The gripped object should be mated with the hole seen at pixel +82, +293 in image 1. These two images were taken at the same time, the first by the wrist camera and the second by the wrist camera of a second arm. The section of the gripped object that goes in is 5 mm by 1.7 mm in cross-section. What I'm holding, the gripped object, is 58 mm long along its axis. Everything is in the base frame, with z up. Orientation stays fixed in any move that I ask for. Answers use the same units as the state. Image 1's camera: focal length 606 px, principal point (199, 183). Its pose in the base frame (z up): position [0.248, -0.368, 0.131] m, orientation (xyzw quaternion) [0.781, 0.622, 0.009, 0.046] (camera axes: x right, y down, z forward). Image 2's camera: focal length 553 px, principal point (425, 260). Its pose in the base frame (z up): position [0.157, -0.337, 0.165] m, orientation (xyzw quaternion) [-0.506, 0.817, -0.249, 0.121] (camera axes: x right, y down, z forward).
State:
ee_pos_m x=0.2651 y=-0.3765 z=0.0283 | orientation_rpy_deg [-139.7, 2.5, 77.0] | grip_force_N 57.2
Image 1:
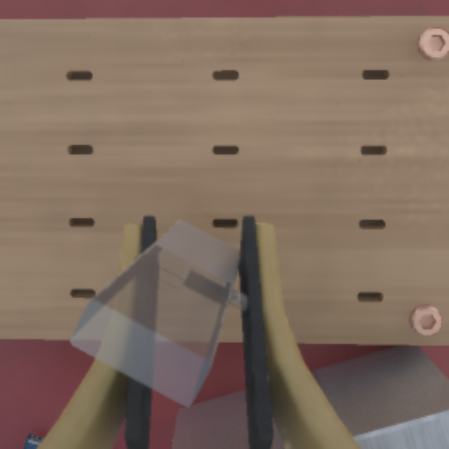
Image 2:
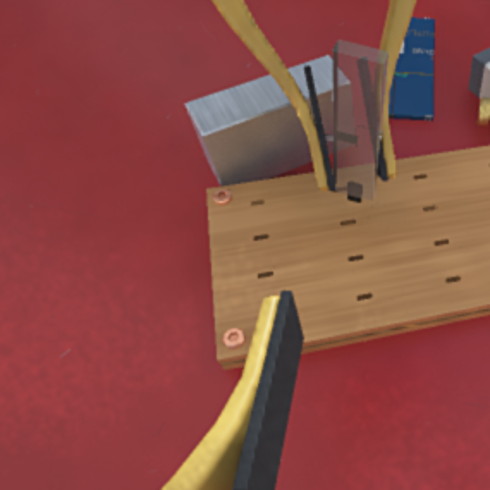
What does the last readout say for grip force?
57.2 N

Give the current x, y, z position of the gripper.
x=0.2651 y=-0.3765 z=0.0283

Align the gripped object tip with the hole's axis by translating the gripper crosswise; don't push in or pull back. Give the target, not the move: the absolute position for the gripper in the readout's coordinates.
x=0.2714 y=-0.4051 z=0.0283

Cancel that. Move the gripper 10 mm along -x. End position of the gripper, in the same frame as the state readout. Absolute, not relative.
x=0.2551 y=-0.3765 z=0.0283
